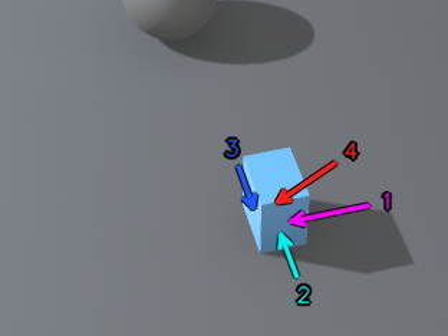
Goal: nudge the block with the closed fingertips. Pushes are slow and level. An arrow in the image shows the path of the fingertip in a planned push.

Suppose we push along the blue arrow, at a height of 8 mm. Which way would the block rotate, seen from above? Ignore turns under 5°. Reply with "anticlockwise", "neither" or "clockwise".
anticlockwise
